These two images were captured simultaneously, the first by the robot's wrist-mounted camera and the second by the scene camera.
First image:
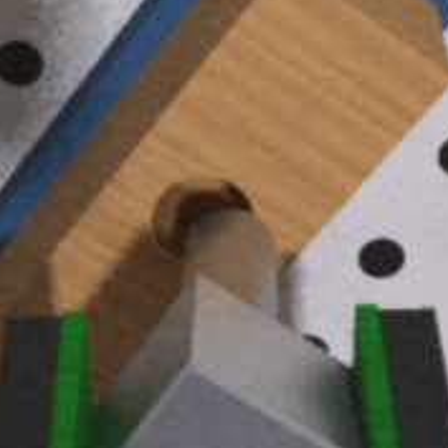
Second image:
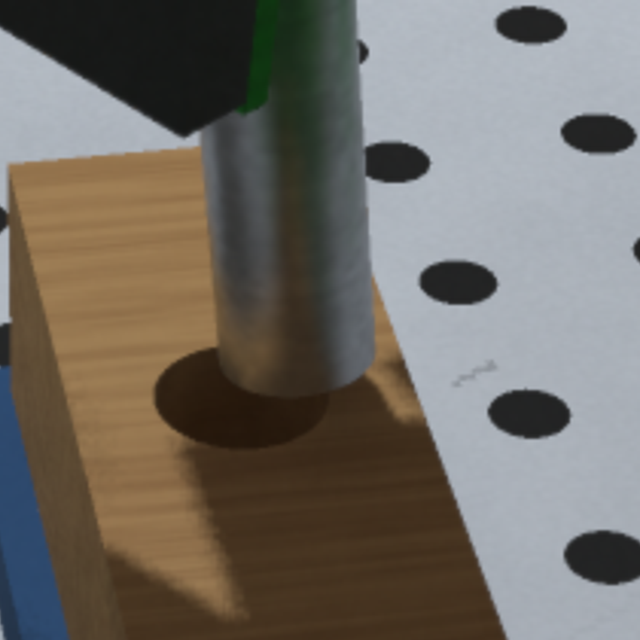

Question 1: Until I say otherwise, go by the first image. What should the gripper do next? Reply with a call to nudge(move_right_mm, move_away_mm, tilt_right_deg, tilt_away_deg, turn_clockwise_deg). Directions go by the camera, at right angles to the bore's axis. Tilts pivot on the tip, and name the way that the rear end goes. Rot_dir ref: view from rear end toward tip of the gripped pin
nudge(-2.8, -2.0, 1, 7, 0)
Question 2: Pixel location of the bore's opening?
(203, 221)
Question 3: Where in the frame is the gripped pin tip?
(229, 250)
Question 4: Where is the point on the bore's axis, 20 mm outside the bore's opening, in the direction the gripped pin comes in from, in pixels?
(201, 326)
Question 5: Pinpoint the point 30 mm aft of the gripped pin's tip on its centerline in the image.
(225, 393)
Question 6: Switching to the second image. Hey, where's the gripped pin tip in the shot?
(297, 354)
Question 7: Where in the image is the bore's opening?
(241, 396)
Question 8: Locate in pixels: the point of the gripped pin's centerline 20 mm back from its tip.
(276, 66)
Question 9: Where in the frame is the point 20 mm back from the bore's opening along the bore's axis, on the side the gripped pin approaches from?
(250, 122)
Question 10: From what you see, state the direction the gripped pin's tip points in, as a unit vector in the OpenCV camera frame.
[0.11, 0.78, 0.61]
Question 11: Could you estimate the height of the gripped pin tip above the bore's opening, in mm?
3 mm
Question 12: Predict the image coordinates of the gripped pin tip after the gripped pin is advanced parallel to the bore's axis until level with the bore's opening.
(295, 390)
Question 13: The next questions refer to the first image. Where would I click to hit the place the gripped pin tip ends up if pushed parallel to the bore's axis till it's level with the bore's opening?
(229, 237)
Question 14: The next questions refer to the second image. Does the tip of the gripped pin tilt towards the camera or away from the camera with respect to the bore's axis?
towards
